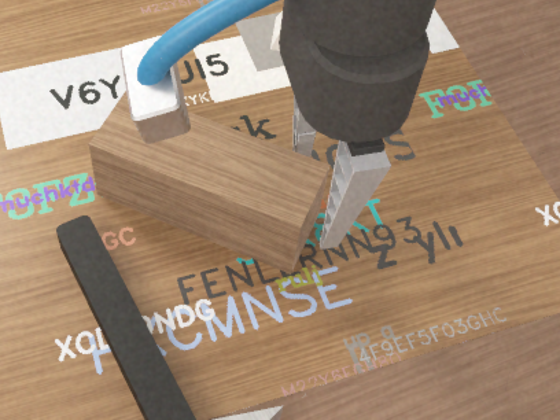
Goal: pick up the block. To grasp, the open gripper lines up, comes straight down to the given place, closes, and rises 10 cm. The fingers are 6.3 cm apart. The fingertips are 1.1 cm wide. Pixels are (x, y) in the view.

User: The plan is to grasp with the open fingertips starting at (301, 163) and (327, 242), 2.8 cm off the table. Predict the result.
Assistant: It slips out as the fingers close.
